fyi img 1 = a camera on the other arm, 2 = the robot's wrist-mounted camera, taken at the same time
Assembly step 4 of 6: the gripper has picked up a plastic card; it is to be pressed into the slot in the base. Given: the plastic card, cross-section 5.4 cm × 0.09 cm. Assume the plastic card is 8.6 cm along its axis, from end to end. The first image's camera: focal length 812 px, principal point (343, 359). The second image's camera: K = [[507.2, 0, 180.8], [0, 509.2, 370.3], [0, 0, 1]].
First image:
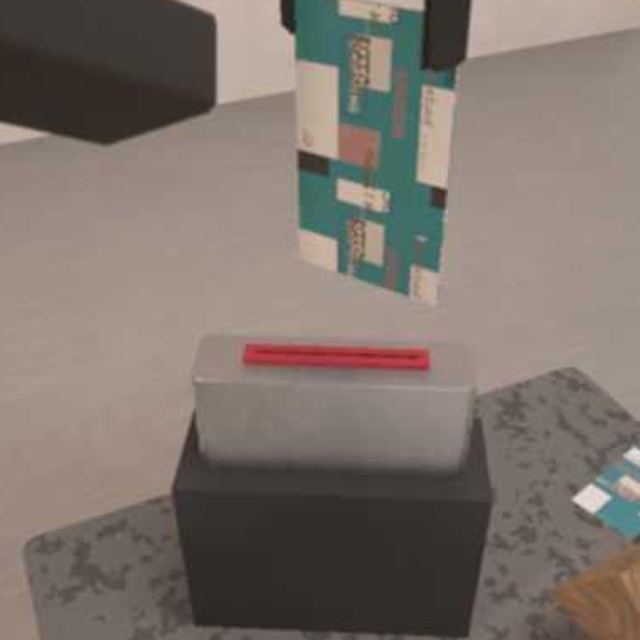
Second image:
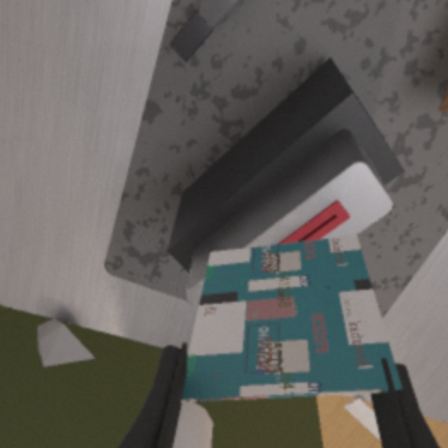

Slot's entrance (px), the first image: (336, 354)
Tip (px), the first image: (365, 281)
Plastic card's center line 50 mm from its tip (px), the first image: (369, 133)
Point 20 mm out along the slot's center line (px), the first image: (336, 304)
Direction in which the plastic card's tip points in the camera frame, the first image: [-0.01, 0.82, 0.57]
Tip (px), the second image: (281, 244)
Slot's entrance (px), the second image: (280, 255)
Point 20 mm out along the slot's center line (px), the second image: (282, 280)
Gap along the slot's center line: 20.7 mm
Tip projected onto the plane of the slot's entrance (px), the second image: (279, 221)
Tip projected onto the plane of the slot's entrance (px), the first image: (364, 332)
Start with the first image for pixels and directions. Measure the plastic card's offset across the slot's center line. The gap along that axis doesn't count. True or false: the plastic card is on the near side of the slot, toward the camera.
False
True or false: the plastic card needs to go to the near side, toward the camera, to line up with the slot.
True
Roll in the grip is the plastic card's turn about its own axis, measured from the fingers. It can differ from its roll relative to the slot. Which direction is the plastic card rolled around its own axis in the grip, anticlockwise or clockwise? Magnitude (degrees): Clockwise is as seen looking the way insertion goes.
Anticlockwise, 11 degrees
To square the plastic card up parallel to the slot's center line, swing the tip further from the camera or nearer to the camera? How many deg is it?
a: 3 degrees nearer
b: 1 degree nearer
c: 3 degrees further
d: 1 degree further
c
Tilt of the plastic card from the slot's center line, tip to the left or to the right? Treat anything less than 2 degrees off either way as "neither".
neither
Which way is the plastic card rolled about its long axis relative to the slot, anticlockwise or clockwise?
Clockwise
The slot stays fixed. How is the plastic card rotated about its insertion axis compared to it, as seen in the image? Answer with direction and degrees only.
clockwise 33 degrees
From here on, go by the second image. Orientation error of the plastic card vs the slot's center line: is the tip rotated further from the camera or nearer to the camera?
Further
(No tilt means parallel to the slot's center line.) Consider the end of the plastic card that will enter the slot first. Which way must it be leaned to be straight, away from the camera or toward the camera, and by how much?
Toward the camera, 2°
